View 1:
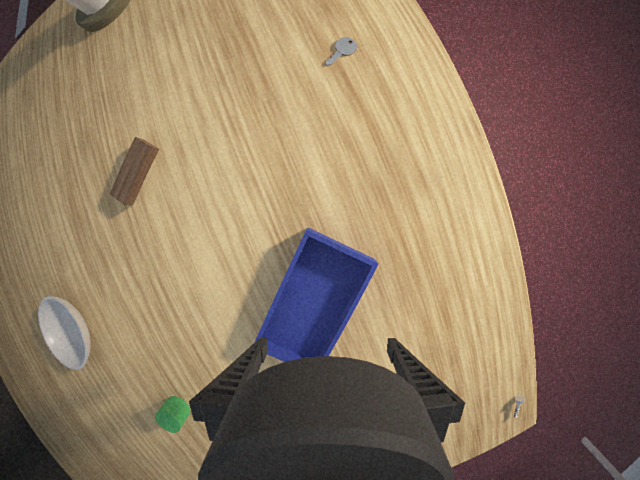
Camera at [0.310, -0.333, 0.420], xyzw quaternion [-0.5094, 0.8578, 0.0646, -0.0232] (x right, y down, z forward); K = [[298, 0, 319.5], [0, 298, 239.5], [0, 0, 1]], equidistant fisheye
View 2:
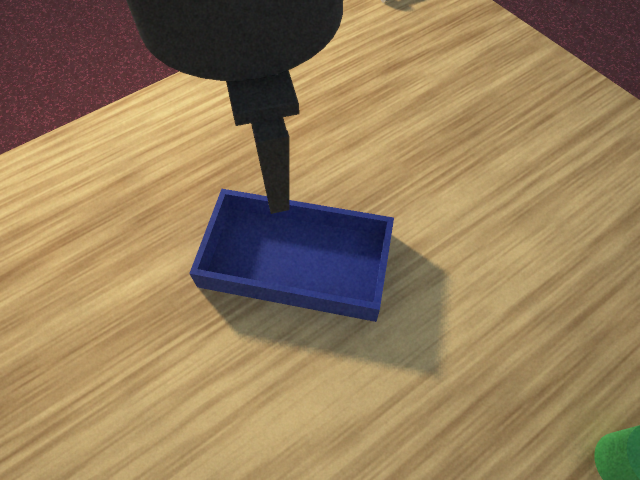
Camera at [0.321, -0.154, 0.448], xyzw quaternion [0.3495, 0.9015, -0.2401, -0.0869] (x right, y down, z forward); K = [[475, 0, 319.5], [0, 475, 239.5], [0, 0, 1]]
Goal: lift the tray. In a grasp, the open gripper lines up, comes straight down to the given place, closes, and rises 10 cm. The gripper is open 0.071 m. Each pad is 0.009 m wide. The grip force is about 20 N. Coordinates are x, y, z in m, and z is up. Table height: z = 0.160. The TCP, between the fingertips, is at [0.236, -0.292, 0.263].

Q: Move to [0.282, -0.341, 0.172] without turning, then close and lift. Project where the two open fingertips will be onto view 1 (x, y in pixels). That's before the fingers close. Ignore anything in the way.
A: [310, 224] and [394, 224]

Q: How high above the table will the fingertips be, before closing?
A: 0.012 m

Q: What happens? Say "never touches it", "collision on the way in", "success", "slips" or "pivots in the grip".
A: collision on the way in
